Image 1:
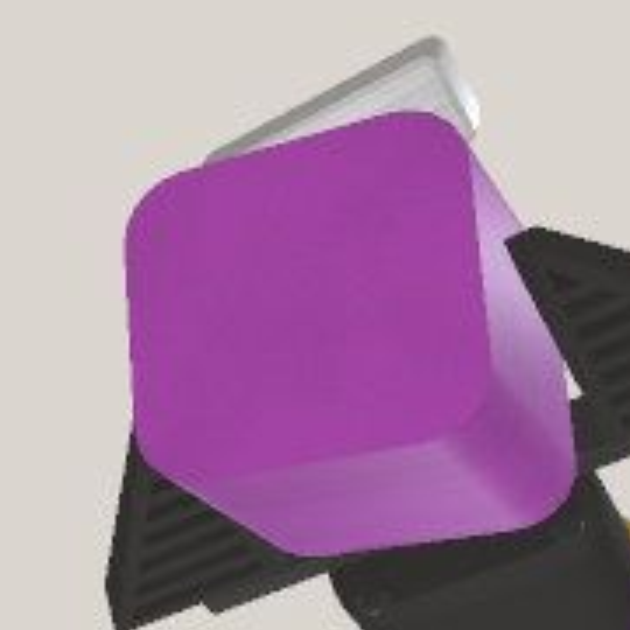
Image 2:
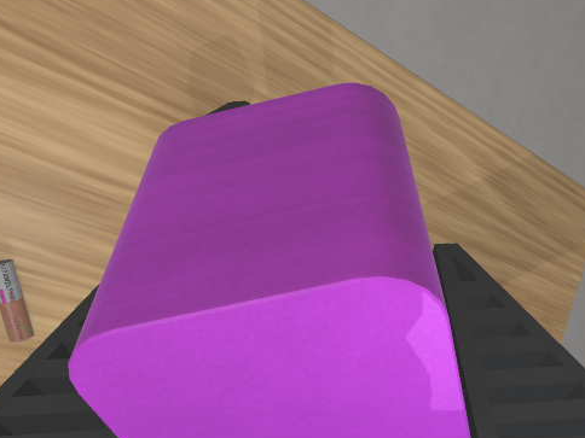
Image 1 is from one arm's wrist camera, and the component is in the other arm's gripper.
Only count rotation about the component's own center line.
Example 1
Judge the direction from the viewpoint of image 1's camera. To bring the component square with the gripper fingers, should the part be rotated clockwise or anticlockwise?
anticlockwise

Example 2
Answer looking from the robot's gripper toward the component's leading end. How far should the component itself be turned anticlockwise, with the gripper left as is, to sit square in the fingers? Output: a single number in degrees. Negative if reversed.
-15

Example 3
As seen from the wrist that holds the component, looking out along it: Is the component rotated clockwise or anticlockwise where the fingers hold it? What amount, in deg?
anticlockwise, 15°

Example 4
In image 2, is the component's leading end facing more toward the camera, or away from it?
away

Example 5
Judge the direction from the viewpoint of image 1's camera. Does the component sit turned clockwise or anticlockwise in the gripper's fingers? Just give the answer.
clockwise
